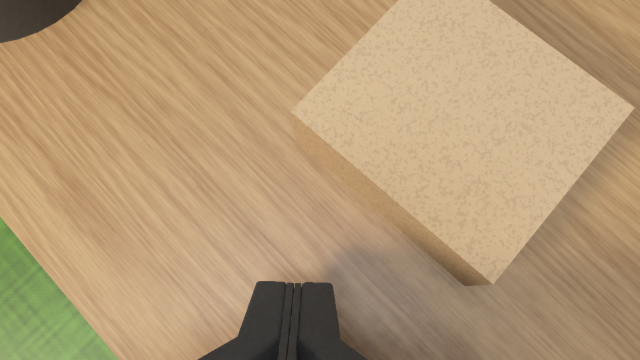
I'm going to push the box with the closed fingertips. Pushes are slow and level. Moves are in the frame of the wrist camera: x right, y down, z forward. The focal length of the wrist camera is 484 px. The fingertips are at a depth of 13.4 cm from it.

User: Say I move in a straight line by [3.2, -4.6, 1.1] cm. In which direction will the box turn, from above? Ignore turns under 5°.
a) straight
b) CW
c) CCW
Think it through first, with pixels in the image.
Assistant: The push goes from [294, 302] to [402, 138].
In the image, it goes mostly up.
The center of mass is at [450, 125]. Projected to the push's height, it's at [453, 120].
The push's line passes left of the center of mass.
Pushing up, left of the center of mass, turns it clockwise.
Answer: b

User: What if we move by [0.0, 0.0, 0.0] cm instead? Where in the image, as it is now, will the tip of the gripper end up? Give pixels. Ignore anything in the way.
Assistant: [294, 303]

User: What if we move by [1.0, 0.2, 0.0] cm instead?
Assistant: [329, 308]

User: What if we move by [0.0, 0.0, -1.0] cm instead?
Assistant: [292, 313]
